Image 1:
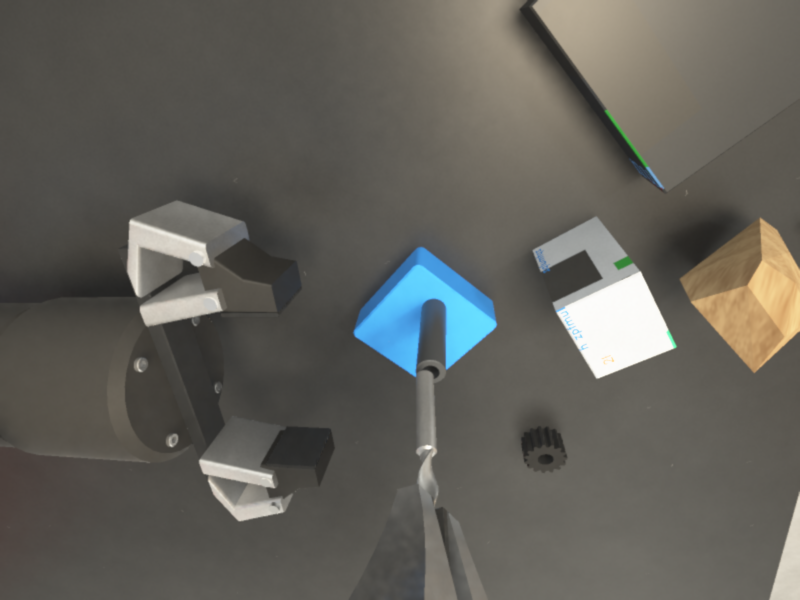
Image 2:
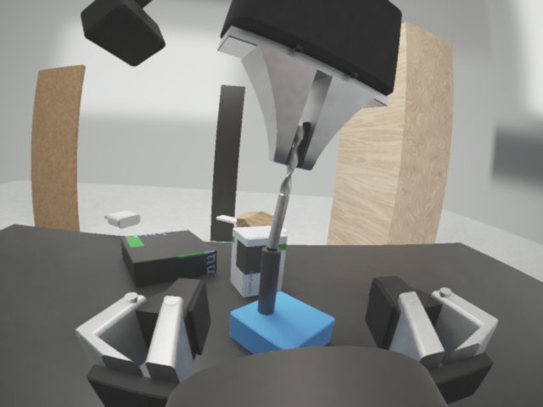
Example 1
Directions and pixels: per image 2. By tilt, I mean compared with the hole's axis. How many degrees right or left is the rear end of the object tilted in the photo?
7° right.
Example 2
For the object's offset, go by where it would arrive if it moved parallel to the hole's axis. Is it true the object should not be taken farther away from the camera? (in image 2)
No
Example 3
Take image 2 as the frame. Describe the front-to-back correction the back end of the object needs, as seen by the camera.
Leaning toward the camera
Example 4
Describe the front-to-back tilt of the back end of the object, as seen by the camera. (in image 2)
Leaning away from the camera
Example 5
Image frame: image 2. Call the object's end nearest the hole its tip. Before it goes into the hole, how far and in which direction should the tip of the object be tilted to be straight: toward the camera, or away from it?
4° away from the camera
